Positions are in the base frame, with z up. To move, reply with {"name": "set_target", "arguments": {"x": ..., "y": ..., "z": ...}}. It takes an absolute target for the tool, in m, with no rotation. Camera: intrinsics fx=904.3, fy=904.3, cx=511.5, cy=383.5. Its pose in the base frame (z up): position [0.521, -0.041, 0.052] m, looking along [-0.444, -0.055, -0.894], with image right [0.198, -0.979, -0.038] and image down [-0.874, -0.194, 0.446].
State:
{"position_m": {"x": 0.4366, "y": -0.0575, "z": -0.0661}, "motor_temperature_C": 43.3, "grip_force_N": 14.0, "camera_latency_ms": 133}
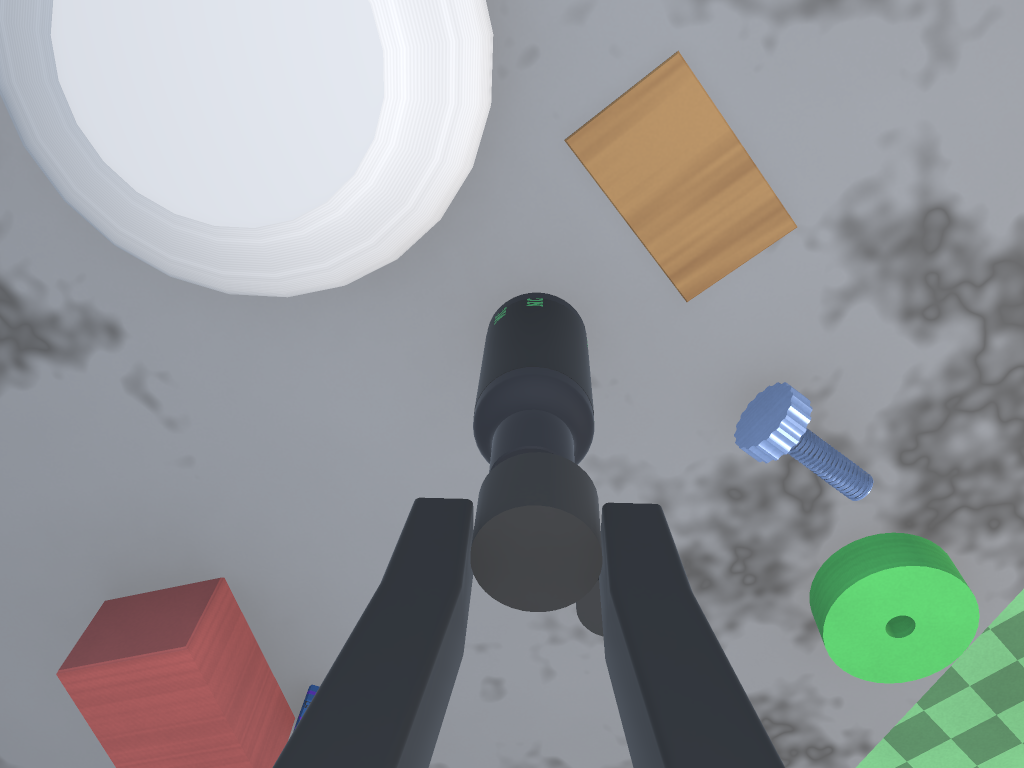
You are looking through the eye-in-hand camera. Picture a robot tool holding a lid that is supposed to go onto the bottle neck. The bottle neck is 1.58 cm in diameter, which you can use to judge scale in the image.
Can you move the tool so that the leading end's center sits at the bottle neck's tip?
{"name": "set_target", "arguments": {"x": 0.4339, "y": -0.0568, "z": -0.0756}}
